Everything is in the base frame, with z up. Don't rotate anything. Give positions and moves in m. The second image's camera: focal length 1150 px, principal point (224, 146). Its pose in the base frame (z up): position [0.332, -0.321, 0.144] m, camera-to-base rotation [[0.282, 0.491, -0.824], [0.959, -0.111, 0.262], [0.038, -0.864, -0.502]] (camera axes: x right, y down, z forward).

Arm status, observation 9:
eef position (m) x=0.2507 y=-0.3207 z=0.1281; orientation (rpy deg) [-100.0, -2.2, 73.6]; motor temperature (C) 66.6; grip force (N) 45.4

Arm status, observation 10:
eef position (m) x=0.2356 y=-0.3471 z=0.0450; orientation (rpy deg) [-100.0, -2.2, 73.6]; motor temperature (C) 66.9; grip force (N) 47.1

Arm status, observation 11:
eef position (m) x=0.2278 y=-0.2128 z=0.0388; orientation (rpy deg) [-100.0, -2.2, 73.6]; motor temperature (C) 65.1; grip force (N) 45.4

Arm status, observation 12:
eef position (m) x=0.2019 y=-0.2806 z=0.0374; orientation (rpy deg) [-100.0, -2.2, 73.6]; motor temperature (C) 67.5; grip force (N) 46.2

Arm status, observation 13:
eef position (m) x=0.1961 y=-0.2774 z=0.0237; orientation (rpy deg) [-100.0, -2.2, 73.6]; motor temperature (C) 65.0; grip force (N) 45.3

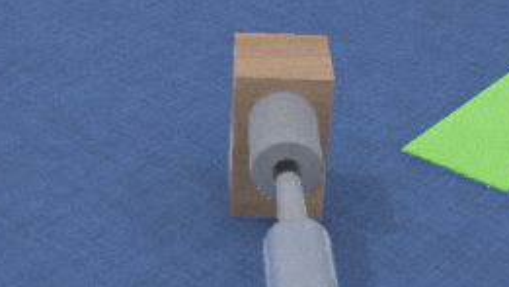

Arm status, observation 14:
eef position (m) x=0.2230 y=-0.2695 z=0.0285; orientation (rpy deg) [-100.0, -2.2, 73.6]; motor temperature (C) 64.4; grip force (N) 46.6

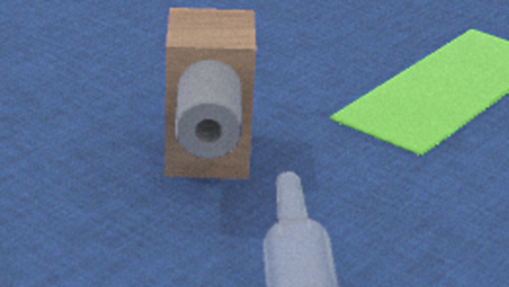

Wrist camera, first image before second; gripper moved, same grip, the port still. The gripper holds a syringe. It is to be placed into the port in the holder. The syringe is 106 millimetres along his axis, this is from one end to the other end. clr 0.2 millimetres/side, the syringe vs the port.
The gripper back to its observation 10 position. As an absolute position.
x=0.2356 y=-0.3471 z=0.0450
